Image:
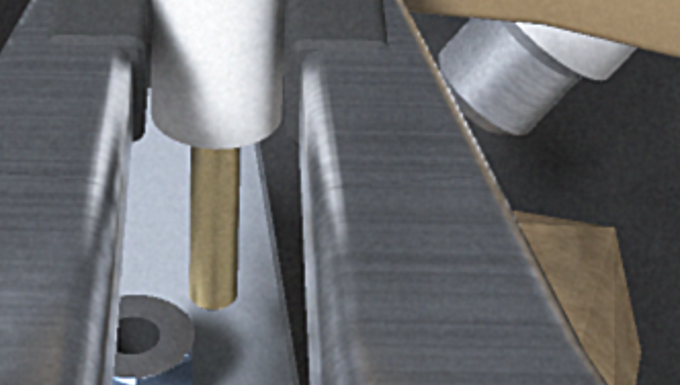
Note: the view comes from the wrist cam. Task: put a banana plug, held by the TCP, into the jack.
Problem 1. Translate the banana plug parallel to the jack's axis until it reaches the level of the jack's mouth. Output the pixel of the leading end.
(213, 328)
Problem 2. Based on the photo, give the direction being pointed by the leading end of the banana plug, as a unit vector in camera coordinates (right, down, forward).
[-0.01, 0.89, 0.46]
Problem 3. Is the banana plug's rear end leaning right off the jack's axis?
Yes
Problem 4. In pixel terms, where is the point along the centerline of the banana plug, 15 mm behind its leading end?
(215, 145)
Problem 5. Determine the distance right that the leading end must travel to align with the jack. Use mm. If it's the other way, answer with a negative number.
-6.8
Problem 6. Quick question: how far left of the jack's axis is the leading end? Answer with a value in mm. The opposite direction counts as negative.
-6.8
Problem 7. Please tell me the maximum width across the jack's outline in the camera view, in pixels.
57
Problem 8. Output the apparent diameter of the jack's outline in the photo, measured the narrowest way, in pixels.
38
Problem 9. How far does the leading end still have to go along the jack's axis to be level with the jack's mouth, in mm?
3.1 mm
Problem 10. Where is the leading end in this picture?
(212, 300)
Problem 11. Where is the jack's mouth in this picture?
(132, 335)
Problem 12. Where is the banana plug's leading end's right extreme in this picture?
(229, 299)
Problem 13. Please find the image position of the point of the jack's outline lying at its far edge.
(131, 317)
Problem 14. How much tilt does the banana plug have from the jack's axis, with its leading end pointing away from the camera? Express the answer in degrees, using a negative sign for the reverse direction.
-3
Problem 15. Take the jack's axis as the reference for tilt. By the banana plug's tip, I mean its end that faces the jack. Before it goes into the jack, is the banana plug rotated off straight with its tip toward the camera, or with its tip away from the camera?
It's rotated with its tip toward the camera.
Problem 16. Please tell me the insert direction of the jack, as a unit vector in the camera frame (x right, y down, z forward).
[0.02, 0.86, 0.50]
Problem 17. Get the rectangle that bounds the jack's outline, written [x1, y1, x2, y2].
[103, 317, 160, 355]
